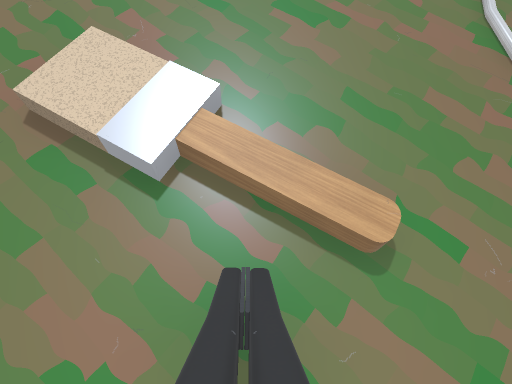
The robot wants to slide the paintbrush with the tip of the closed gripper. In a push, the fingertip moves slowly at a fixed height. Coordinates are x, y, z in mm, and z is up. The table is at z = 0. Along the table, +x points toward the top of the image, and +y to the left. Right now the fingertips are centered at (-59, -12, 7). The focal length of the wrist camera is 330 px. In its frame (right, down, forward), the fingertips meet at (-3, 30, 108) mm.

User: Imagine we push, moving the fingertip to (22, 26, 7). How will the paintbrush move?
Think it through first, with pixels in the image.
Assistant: The push goes from (245, 283) to (160, 93).
In the image, it goes mostly up.
The center of mass is at (178, 125).
The push's line passes through the center of mass.
Pushing up, through the center of mass, slides it with almost no turn.
Answer: It slides along with almost no turn.

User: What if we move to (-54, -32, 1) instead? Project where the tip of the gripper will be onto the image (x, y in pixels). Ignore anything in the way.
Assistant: (304, 273)

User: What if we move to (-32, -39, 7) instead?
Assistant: (321, 209)

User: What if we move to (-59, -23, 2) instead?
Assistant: (279, 286)

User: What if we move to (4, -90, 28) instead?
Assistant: (465, 97)
